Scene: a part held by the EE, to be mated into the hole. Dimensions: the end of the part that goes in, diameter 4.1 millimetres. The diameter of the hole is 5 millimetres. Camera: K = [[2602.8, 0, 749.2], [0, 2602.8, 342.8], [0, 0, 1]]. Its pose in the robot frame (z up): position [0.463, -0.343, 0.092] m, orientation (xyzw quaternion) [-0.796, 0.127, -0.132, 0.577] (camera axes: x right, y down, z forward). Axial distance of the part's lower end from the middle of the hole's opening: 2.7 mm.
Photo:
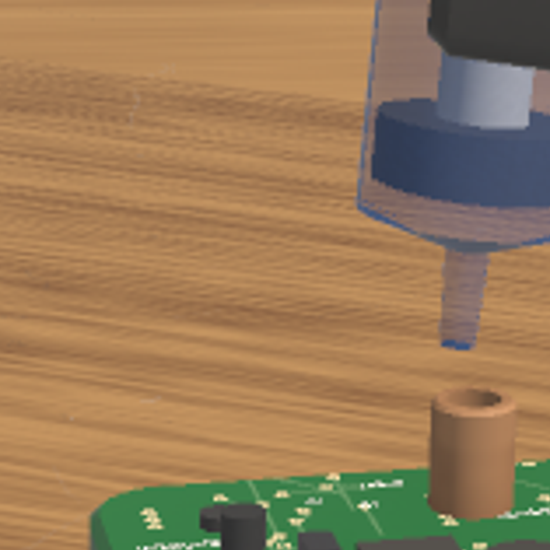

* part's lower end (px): [456, 345]
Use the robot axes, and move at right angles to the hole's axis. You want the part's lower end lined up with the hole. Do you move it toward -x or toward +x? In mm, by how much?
0.2 mm -x
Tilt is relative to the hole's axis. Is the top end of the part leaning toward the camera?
No
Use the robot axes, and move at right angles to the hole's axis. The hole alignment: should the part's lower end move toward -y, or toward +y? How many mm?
7.1 mm -y
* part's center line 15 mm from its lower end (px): [474, 184]
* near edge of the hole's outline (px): [474, 407]
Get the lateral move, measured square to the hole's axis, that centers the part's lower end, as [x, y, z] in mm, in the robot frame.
[-0.2, -7.1, 0.0]
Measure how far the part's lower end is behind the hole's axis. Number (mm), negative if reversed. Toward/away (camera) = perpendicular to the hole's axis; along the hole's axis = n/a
+6.9
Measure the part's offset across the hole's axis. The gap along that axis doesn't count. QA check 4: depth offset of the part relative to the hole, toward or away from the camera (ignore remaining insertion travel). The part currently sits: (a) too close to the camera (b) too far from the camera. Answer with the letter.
b
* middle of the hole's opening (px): [474, 398]
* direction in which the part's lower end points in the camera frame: [-0.13, 0.96, 0.23]
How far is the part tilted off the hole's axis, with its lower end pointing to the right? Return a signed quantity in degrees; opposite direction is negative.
-4
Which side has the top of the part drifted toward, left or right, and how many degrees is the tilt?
Right, 4°
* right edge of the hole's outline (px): [502, 399]
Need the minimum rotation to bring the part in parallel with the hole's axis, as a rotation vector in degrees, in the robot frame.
[2, -5, 0]
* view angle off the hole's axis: 71°
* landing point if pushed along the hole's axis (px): [456, 373]
